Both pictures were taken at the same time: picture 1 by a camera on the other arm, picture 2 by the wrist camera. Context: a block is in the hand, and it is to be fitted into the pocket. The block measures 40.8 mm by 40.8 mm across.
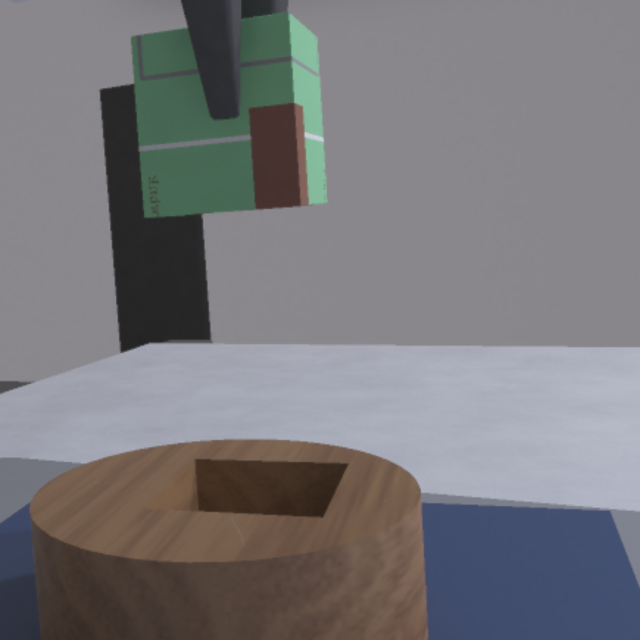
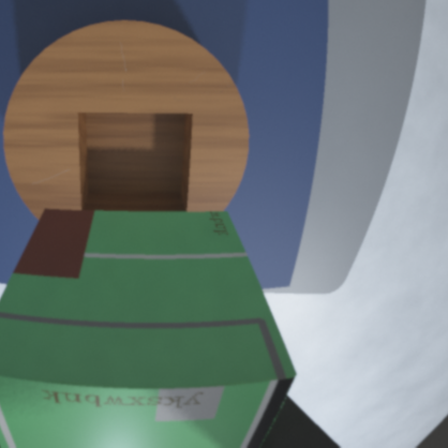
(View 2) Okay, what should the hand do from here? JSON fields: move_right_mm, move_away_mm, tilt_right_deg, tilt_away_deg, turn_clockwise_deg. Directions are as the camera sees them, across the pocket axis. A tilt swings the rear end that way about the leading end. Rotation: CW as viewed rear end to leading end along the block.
{"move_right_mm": -0.9, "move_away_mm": -1.8, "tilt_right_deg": 0, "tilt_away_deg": 0, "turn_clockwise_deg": 0}
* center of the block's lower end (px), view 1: [239, 210]
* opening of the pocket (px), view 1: [251, 484]
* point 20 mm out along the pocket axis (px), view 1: [246, 414]
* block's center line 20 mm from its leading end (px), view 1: [234, 136]
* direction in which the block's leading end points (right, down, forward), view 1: [0.08, 0.99, 0.08]
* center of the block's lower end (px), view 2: [134, 283]
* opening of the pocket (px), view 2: [134, 167]
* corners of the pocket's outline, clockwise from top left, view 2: [77, 112], [192, 113], [186, 216], [81, 214]
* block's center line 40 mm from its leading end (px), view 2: [129, 423]
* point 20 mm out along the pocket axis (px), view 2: [134, 185]
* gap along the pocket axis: 77 mm
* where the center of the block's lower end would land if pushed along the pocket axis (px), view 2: [136, 171]
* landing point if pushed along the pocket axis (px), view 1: [258, 484]
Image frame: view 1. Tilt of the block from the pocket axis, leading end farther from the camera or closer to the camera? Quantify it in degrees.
0°
